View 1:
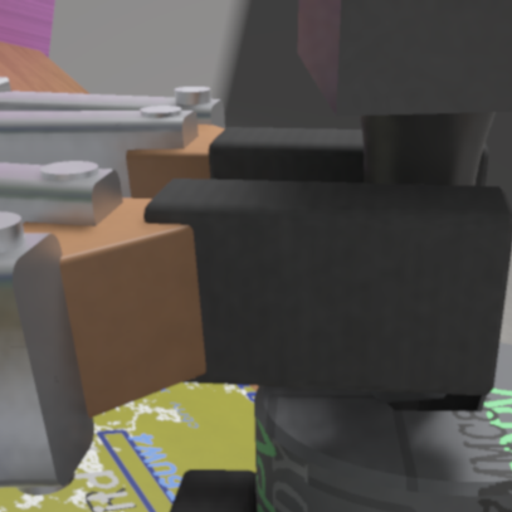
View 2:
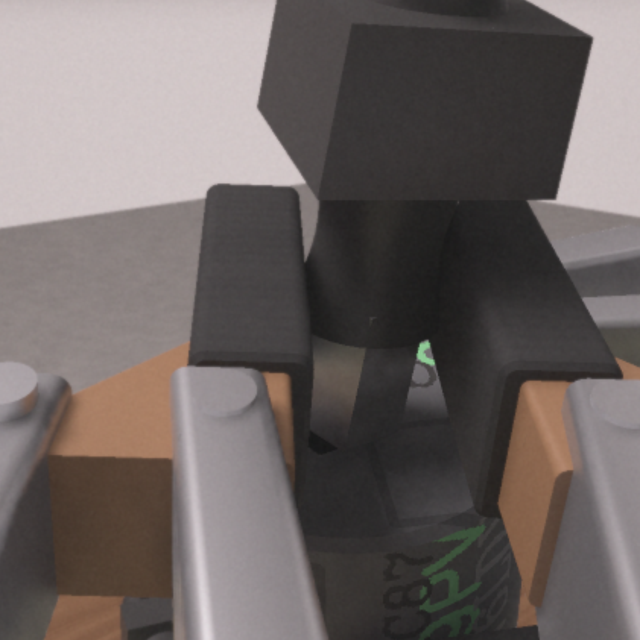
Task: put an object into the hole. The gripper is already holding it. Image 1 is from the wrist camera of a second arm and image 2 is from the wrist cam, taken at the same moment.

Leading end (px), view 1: [401, 376]
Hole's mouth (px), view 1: [430, 387]
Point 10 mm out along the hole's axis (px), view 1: [437, 302]
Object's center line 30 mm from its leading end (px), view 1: [426, 90]
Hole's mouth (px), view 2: [330, 405]
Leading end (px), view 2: [342, 414]
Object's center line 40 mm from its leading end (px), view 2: [415, 60]
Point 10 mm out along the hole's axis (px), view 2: [329, 330]
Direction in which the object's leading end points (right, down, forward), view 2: [-0.13, 0.91, 0.39]
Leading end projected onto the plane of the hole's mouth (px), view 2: [342, 425]
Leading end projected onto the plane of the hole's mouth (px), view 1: [400, 389]
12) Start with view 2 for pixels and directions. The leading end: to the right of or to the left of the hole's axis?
Right
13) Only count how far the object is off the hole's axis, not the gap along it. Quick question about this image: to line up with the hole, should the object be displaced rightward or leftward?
It should be displaced leftward.
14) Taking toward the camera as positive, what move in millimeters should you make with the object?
-3.3 mm
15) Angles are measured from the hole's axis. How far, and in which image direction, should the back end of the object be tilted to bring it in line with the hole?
10° to the left
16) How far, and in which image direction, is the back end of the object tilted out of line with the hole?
10° to the right
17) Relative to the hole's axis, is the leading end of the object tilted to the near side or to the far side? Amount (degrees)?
Near side, 1°
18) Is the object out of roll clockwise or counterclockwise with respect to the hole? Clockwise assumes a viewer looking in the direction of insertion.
Counterclockwise
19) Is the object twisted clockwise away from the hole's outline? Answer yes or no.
No
